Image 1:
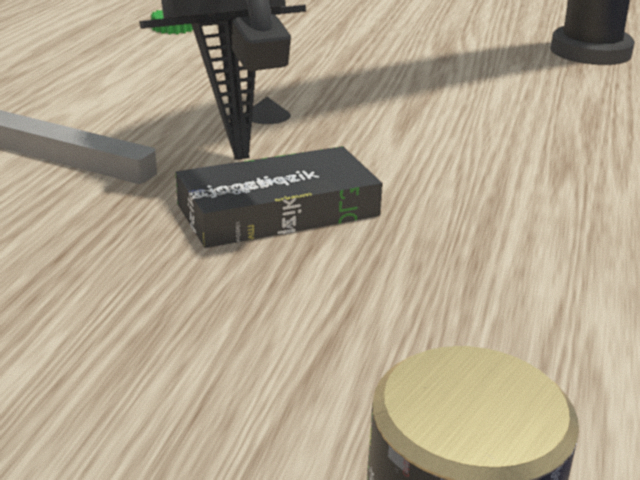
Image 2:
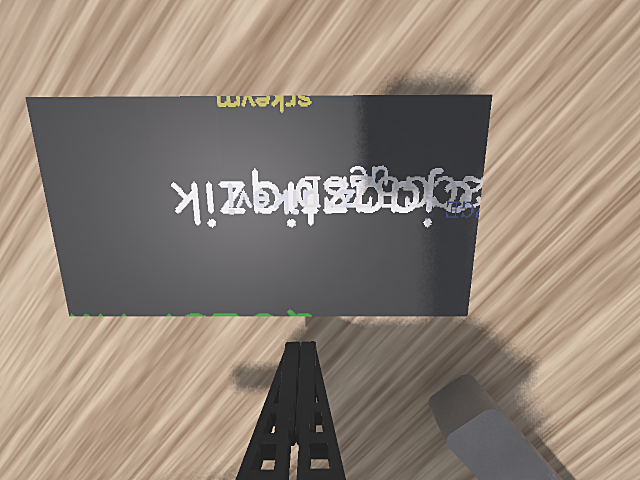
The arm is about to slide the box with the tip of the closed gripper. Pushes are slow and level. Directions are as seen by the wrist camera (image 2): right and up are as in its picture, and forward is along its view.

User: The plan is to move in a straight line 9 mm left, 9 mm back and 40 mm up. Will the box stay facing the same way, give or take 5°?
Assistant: Yes.

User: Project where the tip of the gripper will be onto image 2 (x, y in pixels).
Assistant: (271, 239)

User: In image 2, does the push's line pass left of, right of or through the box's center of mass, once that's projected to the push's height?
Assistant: Through it

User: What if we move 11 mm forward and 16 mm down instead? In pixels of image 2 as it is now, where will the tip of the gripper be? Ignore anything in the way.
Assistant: (302, 376)
